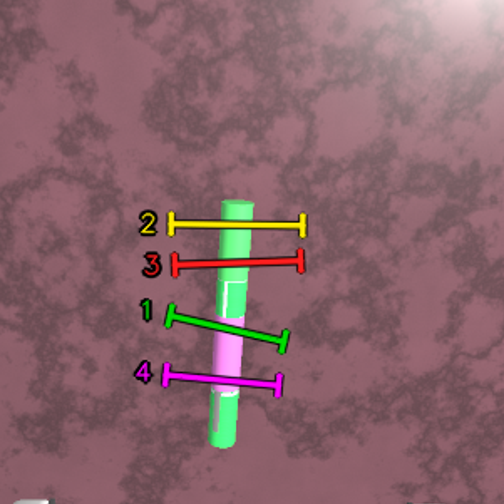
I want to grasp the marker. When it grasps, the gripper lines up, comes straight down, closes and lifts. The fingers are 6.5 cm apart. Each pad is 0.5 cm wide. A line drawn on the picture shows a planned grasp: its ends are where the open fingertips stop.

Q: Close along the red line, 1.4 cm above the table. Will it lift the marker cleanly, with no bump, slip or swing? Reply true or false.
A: false
